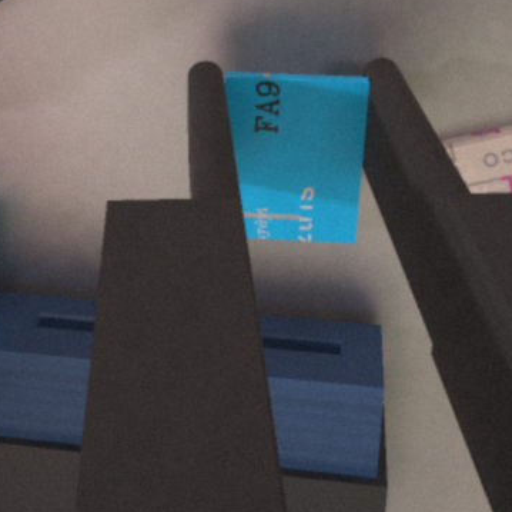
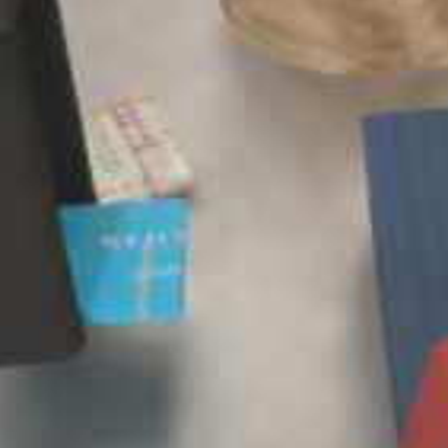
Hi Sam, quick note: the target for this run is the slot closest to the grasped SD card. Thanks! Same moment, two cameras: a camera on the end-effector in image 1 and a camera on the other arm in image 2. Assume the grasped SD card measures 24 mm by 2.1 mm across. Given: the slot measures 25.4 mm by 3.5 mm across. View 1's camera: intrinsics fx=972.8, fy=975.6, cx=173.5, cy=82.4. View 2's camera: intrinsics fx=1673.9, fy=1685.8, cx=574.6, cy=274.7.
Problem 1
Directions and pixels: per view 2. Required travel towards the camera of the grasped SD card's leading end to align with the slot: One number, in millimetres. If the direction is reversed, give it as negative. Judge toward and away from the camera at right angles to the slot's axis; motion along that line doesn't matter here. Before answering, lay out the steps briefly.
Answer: View 2: leading end at [184, 254], slot at [377, 263]
View 1: leading end at [288, 237], slot at [275, 341]
Let g be the gap along the axis, d the offset away from view 2's camera, and s the offset downward in view 2
s ≈ -3.9 mm
In view 2 it looks 26.1 mm out along the axis: 1.0 g + 0.01 d = 26.1
In view 1 it looks 1.7 mm across the axis (right is positive): 0.79 d - 0.62 s = 1.7
Solving: g = 26.1 mm, d = -0.9 mm
Final answer: -0.9
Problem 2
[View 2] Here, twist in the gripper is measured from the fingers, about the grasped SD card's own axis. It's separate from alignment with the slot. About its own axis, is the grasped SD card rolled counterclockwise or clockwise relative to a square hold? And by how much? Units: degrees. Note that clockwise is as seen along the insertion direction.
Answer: 7° clockwise
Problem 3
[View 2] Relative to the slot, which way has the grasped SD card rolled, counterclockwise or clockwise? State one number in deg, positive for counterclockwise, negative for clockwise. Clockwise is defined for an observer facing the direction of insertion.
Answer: 4
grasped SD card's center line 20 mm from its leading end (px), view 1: [293, 139]
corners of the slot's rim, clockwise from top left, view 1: [212, 329], [341, 341], [341, 353], [209, 341]
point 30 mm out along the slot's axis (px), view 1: [279, 208]
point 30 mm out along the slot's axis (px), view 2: [159, 286]
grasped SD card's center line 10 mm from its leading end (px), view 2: [110, 260]
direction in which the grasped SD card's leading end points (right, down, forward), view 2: [0.99, -0.08, 0.13]
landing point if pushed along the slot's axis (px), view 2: [374, 235]
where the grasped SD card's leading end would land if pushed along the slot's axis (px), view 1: [284, 354]
